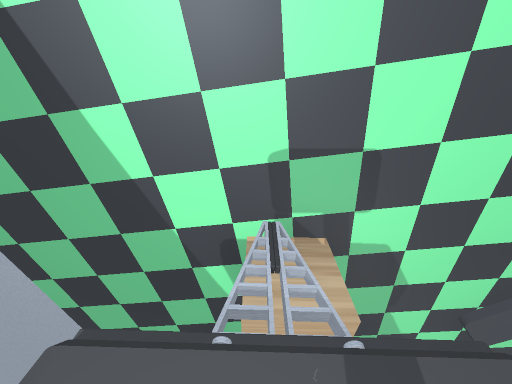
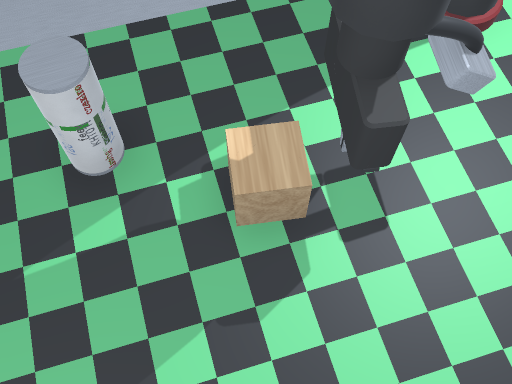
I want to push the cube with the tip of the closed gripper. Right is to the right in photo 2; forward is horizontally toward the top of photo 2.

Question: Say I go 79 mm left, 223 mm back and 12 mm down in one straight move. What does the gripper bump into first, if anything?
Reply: Nothing
